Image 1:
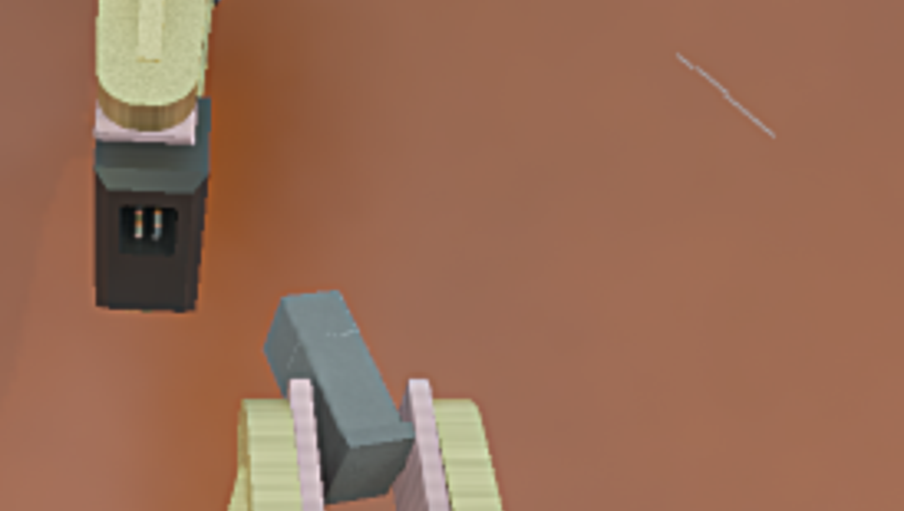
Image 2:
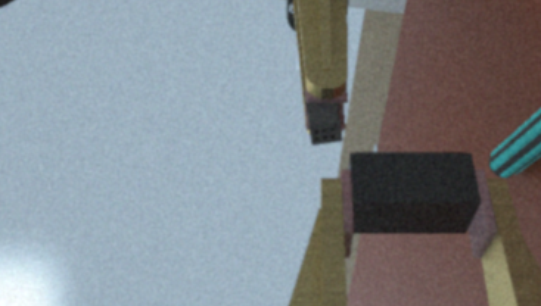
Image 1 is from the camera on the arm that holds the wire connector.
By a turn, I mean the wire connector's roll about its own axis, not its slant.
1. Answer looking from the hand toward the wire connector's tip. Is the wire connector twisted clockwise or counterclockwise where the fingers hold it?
Clockwise
